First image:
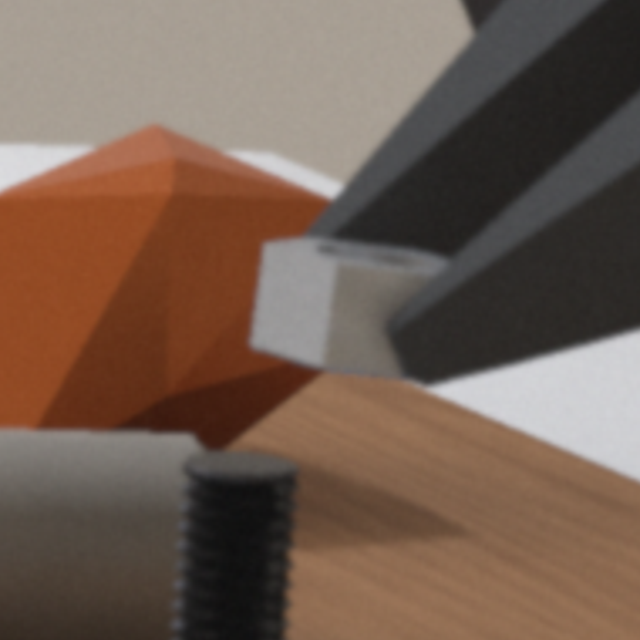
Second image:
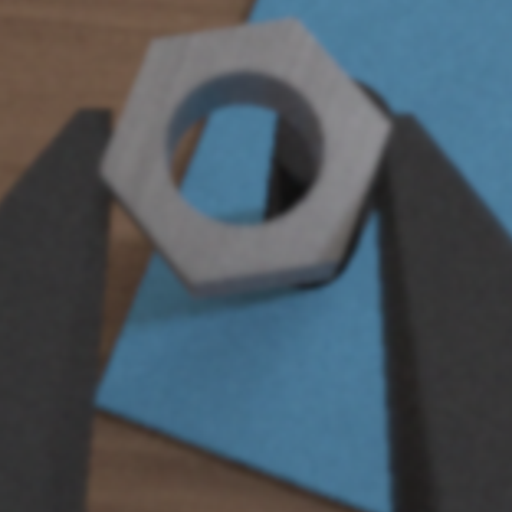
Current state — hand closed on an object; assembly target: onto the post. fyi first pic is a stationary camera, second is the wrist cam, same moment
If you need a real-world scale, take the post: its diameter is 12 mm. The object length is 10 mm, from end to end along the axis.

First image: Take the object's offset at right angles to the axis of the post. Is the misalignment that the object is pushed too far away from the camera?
No
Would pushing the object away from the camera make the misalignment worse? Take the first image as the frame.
No
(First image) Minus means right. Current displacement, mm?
-11.1 mm
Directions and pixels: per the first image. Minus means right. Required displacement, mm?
11.1 mm
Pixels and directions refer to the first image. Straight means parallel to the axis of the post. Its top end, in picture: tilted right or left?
right
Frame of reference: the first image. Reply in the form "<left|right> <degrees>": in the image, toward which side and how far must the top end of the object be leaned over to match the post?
left 4
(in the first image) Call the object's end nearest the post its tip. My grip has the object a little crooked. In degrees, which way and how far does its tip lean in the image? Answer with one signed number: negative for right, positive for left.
4°
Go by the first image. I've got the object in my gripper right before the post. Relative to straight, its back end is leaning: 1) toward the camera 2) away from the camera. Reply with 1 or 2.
2
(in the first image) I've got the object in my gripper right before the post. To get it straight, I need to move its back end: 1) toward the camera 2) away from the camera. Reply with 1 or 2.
1
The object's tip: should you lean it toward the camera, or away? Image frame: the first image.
away
